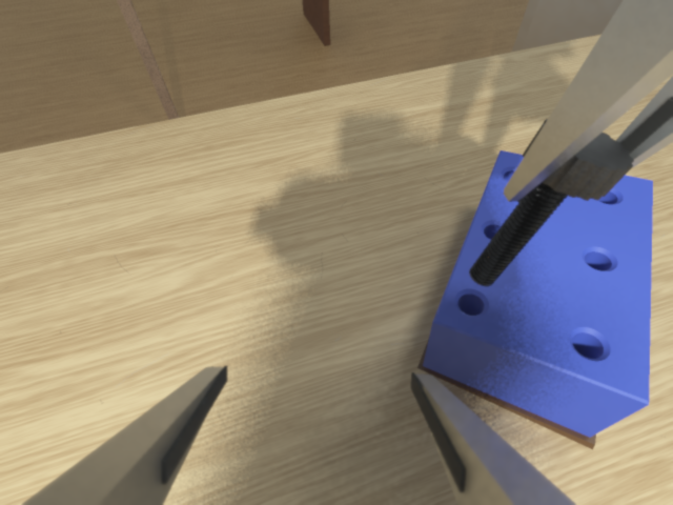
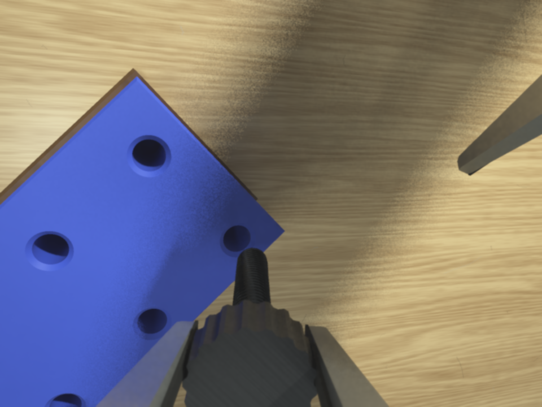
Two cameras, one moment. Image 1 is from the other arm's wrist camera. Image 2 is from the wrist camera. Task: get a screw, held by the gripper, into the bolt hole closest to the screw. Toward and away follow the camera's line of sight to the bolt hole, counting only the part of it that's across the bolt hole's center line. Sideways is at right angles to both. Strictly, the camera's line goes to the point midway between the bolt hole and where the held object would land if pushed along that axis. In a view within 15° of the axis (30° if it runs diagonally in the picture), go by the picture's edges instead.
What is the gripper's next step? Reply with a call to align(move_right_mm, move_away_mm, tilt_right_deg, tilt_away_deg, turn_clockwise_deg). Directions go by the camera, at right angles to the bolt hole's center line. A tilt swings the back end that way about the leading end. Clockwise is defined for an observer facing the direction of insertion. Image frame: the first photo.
align(0.0, 0.0, -13, -11, 0)
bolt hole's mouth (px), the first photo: (471,302)
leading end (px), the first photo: (481,276)
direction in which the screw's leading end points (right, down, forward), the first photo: [-0.19, 0.65, 0.73]
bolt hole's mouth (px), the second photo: (238,240)
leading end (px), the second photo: (252,261)
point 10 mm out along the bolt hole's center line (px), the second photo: (244,249)
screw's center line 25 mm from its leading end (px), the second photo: (251,291)
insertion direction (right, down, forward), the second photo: [-0.32, -0.28, 0.91]
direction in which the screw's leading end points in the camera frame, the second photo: [-0.04, -0.24, 0.97]
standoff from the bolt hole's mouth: 22.4 mm
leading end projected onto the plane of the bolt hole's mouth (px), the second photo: (238,240)
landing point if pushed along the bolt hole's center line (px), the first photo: (471,302)
